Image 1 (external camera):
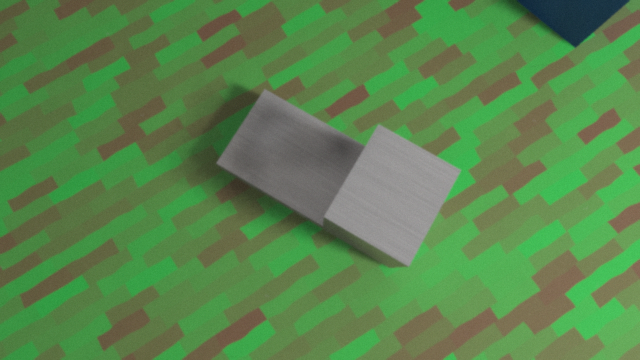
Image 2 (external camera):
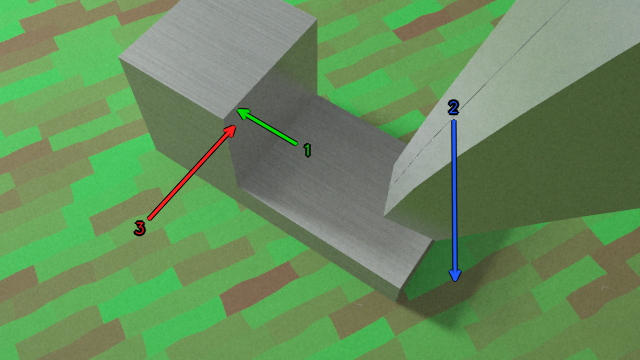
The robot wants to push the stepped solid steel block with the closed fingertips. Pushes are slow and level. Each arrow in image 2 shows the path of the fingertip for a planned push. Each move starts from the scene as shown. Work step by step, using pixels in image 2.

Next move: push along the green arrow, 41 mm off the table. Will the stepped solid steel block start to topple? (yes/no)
Center of mass: (265, 119)
Path: (295, 143) to (239, 110)
The push is 41 mm up, and the edge of the base is 42 mm past the center of mass.
Tipping takes table friction over about 1.0, and most tables have less.
Answer: no

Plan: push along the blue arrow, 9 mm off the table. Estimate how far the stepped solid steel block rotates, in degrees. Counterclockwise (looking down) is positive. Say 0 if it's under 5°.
Center of mass: (265, 119)
Path: (453, 121) to (455, 279)
Looking along the push, its line passes 80 mm left of the center of mass.
Pushing on the left turns it clockwise.
Answer: -17
